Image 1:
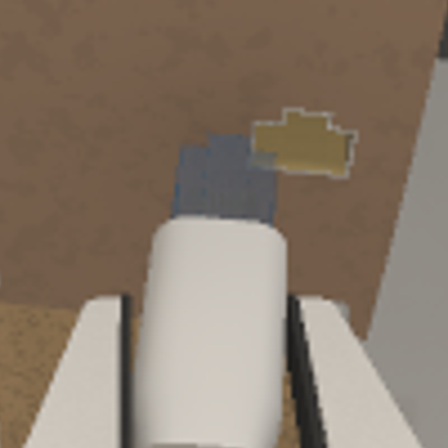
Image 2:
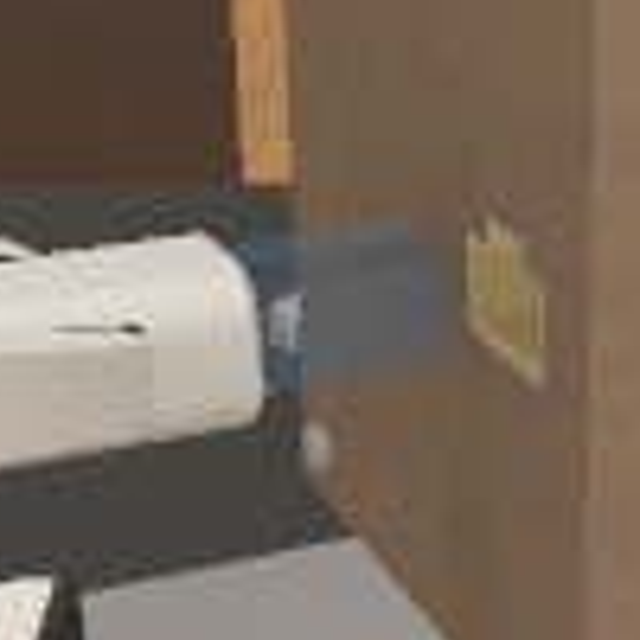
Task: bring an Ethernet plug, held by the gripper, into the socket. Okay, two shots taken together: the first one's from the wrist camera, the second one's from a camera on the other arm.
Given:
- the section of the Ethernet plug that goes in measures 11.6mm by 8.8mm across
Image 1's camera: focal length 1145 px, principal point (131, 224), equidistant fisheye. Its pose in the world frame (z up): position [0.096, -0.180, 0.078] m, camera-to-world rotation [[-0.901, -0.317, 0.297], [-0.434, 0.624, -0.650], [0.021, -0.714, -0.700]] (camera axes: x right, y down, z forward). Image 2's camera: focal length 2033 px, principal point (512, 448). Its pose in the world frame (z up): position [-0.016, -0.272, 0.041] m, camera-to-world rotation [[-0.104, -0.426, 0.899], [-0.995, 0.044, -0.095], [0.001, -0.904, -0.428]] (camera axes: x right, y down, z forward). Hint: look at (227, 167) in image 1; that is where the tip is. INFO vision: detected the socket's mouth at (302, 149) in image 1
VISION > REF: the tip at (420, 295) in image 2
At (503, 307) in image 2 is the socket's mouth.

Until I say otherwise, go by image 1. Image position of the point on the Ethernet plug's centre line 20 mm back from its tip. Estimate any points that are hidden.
(216, 287)
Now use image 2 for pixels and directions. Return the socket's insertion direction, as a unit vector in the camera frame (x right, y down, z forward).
[0.91, -0.18, 0.38]
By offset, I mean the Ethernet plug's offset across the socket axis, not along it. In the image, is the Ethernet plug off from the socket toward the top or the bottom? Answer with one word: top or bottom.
top
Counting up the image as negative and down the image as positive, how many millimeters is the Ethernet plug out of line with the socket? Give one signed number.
-1.9 mm
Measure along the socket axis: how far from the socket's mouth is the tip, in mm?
2.9 mm
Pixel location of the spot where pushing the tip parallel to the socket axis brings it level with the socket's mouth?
(454, 289)
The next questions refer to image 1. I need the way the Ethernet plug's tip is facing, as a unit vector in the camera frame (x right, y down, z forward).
[0.12, -0.69, 0.71]
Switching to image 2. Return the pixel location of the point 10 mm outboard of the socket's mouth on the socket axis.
(375, 329)
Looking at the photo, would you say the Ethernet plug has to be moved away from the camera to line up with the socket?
No
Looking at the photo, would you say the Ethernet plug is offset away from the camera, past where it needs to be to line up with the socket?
Yes
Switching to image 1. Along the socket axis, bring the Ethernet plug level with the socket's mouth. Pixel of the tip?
(228, 152)
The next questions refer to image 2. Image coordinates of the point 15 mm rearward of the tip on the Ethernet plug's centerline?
(232, 326)
